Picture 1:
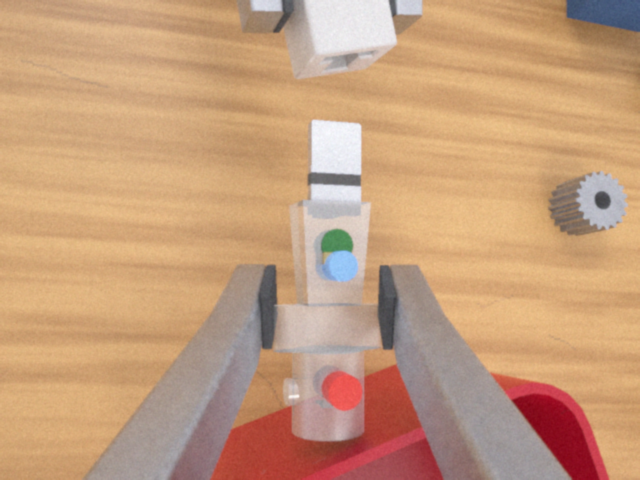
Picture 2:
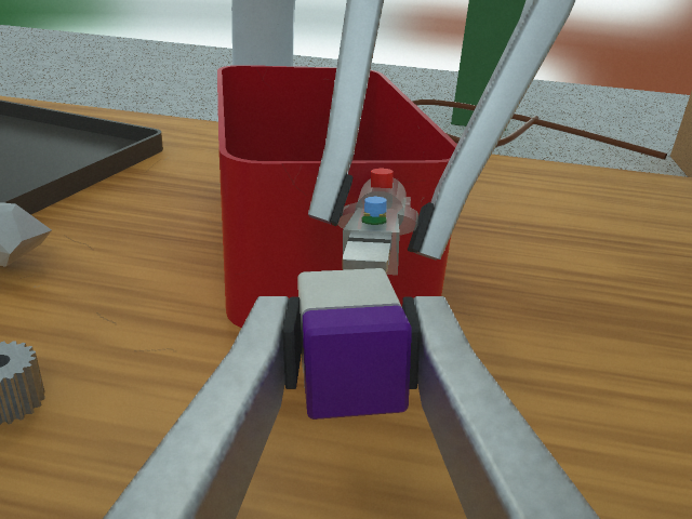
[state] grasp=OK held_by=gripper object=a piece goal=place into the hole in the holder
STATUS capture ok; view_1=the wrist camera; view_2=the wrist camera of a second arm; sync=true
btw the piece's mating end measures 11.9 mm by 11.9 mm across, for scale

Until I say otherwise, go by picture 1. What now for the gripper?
Tilt the piece's tail end 12° to the right and 8° further from the camera, pivoting on its leading end. Shift the piece 6.9 mm to the right and 3.5 mm further from the camera. Then guide it straight in.
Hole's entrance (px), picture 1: (343, 62)
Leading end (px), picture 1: (329, 127)
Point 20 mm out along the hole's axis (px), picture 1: (361, 143)
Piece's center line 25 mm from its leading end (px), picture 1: (328, 230)
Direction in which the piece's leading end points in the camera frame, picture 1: [0.00, -1.00, 0.05]
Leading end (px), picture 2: (364, 280)
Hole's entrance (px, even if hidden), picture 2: (342, 309)
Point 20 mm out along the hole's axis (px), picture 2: (333, 276)
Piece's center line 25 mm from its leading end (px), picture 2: (372, 244)
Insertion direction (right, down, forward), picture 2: [0.13, 0.37, -0.92]
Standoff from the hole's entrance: 14.9 mm
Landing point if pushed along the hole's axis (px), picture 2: (373, 304)
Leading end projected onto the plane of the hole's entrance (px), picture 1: (315, 65)
